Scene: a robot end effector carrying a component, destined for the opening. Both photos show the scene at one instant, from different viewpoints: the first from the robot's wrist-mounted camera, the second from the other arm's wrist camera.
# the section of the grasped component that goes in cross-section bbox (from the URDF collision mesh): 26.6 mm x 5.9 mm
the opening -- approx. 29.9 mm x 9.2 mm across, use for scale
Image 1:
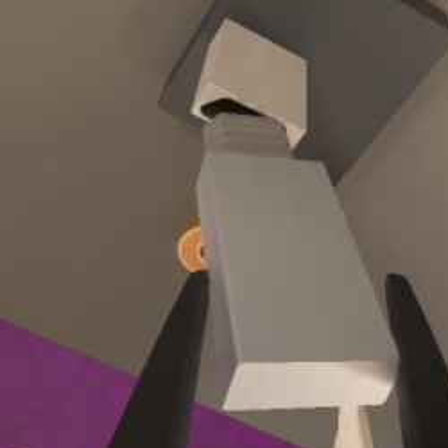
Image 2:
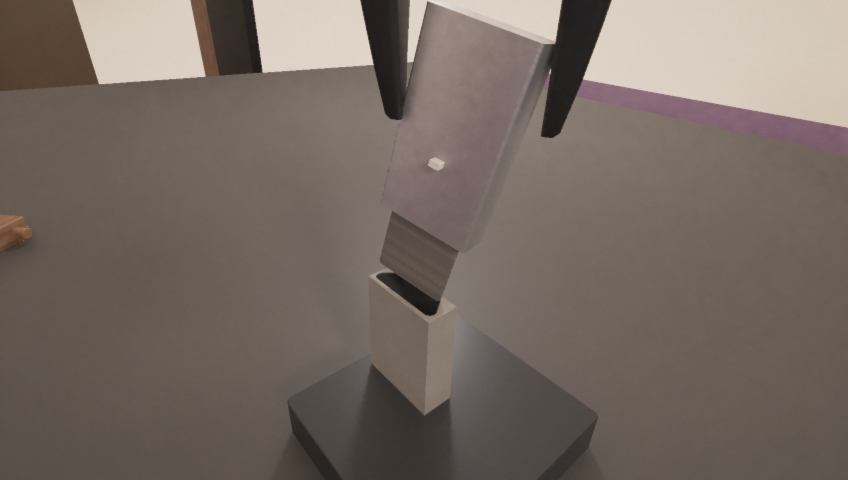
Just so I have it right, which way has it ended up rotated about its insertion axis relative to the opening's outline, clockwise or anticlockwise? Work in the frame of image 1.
Anticlockwise
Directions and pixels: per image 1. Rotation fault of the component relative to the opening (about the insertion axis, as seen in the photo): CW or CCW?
CCW
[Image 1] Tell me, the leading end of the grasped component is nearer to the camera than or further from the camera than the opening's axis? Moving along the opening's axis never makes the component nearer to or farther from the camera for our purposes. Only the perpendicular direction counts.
nearer
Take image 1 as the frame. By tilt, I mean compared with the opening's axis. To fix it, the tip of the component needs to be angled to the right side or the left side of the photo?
It needs to be angled to the right side.
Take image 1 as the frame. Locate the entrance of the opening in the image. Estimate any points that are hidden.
(248, 122)
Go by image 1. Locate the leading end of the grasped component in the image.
(247, 123)
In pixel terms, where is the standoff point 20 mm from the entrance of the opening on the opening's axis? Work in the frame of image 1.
(242, 165)
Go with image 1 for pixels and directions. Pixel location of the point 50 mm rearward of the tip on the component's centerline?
(280, 249)
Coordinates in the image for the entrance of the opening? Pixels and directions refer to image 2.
(410, 290)
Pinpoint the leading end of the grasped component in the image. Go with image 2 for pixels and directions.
(412, 278)
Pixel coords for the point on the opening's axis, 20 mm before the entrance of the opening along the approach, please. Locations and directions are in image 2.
(411, 240)
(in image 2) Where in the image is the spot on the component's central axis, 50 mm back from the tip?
(453, 147)
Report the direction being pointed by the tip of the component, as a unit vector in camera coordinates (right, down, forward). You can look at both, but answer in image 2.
[-0.25, 0.80, 0.54]
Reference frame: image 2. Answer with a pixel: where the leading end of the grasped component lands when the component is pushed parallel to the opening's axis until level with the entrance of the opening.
(412, 286)
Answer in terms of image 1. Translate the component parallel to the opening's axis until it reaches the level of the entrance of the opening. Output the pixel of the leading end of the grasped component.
(248, 116)
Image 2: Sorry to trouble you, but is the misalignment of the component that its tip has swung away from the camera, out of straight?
Yes
